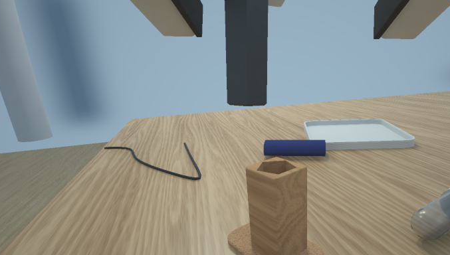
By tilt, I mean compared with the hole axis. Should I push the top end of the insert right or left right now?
Left
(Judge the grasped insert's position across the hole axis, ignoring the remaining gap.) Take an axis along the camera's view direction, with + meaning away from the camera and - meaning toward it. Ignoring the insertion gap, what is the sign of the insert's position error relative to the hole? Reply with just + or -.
+
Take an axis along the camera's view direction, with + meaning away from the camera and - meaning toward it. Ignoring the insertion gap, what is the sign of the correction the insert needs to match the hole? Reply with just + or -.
-
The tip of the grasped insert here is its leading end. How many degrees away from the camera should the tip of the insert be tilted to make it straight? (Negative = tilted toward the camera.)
3.1°
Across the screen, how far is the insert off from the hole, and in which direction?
14.8 mm to the left
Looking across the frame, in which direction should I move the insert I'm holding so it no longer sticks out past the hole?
To the right.
